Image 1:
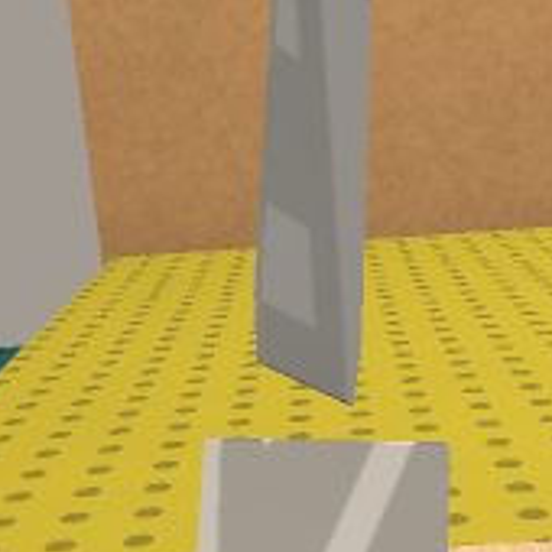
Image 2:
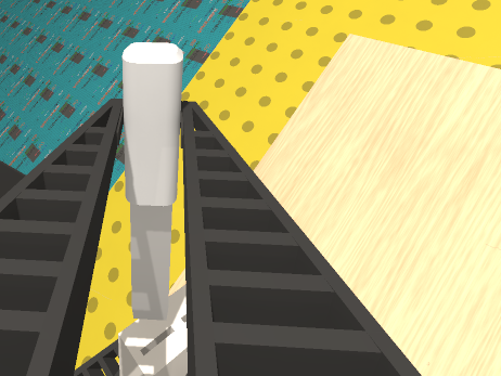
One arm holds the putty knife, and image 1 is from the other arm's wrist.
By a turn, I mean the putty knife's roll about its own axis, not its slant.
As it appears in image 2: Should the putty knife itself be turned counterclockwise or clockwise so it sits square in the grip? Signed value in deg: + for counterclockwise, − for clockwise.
0
